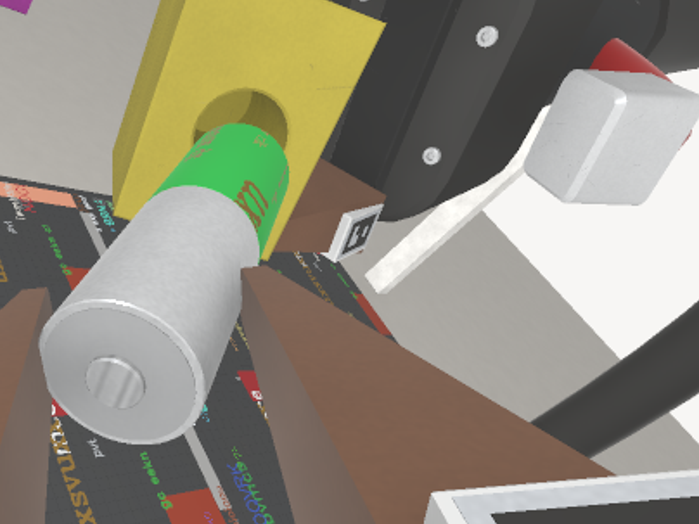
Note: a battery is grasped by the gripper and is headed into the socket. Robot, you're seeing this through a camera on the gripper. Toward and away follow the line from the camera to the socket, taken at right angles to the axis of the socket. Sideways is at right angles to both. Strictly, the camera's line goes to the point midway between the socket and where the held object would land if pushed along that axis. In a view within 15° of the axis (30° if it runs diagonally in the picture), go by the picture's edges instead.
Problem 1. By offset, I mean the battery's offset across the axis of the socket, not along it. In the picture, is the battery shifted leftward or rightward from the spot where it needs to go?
It's shifted leftward.

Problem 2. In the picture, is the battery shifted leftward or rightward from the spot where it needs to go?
It's shifted leftward.

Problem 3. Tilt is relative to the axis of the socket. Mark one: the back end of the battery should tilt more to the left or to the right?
right
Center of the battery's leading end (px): [236, 175]
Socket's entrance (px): [241, 140]
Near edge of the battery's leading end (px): [214, 127]
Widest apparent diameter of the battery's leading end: 103 px
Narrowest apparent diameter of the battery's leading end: 99 px
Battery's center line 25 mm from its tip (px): [207, 224]
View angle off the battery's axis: 22.2 degrees
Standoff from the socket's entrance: 19.6 mm
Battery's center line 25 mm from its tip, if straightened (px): [261, 226]
